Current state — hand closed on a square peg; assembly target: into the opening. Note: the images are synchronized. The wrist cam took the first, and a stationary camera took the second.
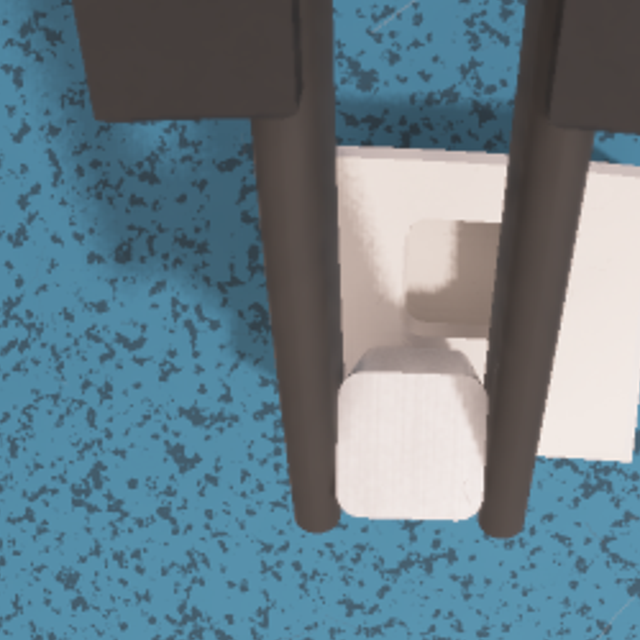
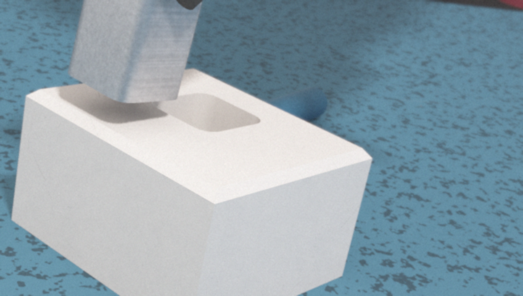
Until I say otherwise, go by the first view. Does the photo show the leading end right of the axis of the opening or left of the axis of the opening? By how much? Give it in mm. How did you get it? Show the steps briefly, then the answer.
Leading end at (413, 403), opening at (462, 279)
Gap along the axis ≈ 5.6 mm
Pushed straight in, it lands at (415, 395)
Its miss has a component of 47.7 px left
Scale that way ≈ 6.6 px/mm
Offset = 47.7 / 6.6 = 7.2 mm
Final answer: 7.2 mm left

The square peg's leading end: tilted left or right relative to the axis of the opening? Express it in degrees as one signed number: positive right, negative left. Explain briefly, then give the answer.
Leading end at (413, 403)
30 mm back along its center line: (411, 435)
If it were straight, that would be at (404, 455)
The difference has a component of 7.5 px right
At about 8.31 px/mm, that's 7.5 / 8.31 = 0.9 mm
Its tail end leans asin(0.9 / 30) = 2° that way, so its leading end points left
Final answer: -2

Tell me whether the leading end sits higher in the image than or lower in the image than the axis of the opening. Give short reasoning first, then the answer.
Leading end at (413, 403), opening at (462, 279)
Gap along the axis ≈ 5.6 mm
Pushed straight in, it lands at (415, 395)
Its miss has a component of 115.7 px down in the image
Scale that way ≈ 6.46 px/mm
Offset = 115.7 / 6.46 = 17.9 mm
Final answer: Lower

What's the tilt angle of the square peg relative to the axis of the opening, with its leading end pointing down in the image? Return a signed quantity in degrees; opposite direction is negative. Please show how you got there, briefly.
Leading end at (413, 403)
30 mm back along its center line: (411, 435)
If it were straight, that would be at (404, 455)
The difference has a component of 19.6 px up in the image
At about 8.03 px/mm, that's 19.6 / 8.03 = 2.4 mm
Its tail end leans asin(2.4 / 30) = 5° that way, so its leading end points down in the image
Final answer: +5
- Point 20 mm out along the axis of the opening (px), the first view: (463, 293)
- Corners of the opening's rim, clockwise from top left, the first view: (405, 217), (526, 225), (517, 341), (399, 334)
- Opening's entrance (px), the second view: (206, 111)
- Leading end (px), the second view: (123, 85)
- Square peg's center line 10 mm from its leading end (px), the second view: (134, 35)
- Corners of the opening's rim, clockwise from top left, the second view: (144, 101), (205, 91), (267, 121), (207, 134)
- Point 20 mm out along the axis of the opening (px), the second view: (224, 17)
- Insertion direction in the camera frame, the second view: [-0.19, 0.91, 0.36]
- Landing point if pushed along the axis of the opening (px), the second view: (118, 112)
